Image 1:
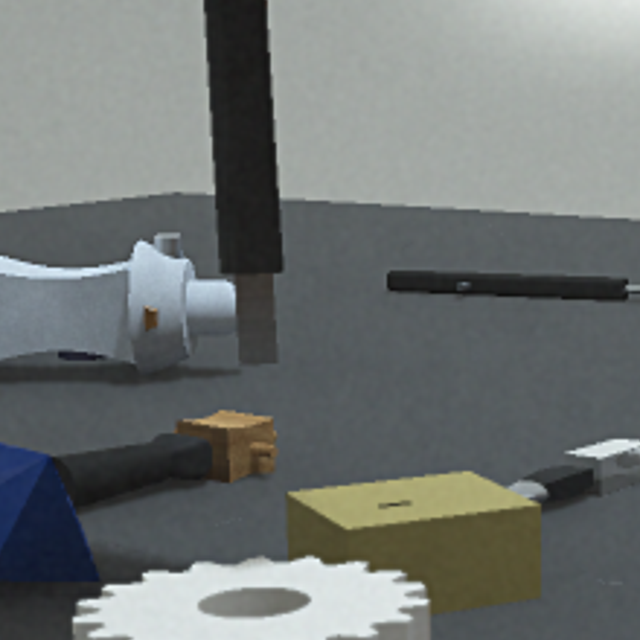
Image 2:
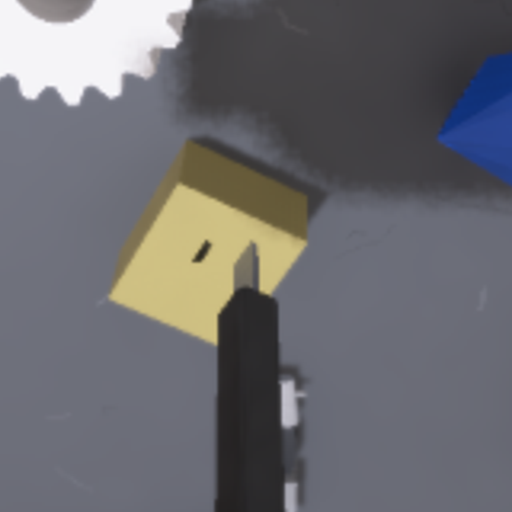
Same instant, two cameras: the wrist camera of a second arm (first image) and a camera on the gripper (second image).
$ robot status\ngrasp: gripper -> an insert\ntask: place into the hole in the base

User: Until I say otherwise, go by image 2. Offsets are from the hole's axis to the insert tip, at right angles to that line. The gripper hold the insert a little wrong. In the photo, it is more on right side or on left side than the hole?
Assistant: Right side
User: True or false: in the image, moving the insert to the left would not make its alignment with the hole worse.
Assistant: True
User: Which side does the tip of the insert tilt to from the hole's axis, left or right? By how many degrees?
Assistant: 3 degrees left
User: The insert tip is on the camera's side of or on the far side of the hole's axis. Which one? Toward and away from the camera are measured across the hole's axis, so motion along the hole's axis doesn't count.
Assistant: Camera's side
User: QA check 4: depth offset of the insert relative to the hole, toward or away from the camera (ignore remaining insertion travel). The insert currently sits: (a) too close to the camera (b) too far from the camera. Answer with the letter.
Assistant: a
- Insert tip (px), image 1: (257,364)
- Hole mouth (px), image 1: (395,504)
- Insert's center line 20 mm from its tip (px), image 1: (247,208)
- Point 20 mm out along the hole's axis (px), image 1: (391,359)
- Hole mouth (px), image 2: (202,252)
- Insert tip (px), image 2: (247,253)
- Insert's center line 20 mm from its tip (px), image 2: (248,355)
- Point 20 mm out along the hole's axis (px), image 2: (191,334)
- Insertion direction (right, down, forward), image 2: [0.05, -0.57, 0.82]
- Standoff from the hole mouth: 21 mm
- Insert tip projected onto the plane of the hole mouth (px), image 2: (253,170)
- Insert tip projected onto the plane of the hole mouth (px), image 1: (263,521)
